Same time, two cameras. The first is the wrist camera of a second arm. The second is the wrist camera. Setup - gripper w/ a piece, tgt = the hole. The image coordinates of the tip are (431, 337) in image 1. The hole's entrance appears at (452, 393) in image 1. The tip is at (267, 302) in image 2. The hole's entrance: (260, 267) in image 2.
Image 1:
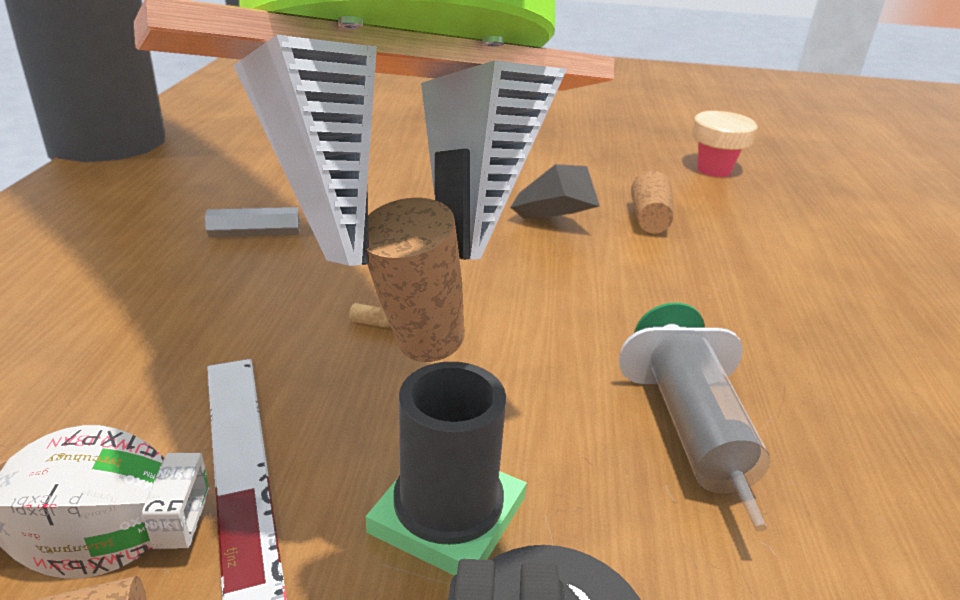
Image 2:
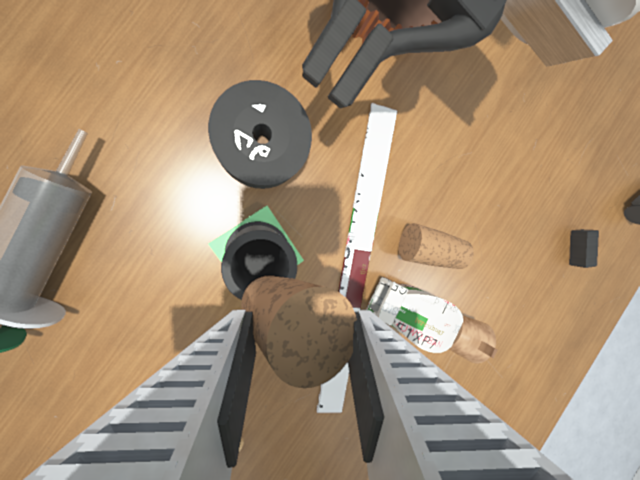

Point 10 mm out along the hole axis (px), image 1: (454, 363)
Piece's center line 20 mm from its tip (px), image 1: (418, 280)
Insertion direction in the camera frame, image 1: [-0.05, 0.84, 0.54]
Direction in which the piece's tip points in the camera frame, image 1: [0.11, 0.72, 0.68]
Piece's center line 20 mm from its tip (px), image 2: (289, 317)
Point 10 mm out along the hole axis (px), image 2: (261, 273)
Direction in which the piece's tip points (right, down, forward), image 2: [-0.45, -0.01, 0.89]
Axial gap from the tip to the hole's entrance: 12.8 mm
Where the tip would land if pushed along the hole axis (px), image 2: (265, 291)
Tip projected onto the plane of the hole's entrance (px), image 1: (430, 375)

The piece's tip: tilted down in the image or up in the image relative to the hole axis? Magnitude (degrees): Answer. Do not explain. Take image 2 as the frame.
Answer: 4 degrees down

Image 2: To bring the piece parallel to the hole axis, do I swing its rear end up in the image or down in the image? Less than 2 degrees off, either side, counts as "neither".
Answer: Down

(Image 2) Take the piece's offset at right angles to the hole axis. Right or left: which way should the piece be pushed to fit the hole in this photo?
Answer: It should be pushed to the left.

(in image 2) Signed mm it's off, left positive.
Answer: -1.8 mm

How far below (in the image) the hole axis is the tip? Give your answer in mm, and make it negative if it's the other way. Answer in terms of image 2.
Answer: 9.4

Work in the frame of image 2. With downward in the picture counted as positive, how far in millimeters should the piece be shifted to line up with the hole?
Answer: -9.4 mm

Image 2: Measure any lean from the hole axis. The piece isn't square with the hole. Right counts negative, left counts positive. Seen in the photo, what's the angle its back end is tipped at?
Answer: -13°

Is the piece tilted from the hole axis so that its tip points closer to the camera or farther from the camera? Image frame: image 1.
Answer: Farther

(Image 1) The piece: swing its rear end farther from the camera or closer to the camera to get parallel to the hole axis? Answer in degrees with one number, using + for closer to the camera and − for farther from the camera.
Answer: -10
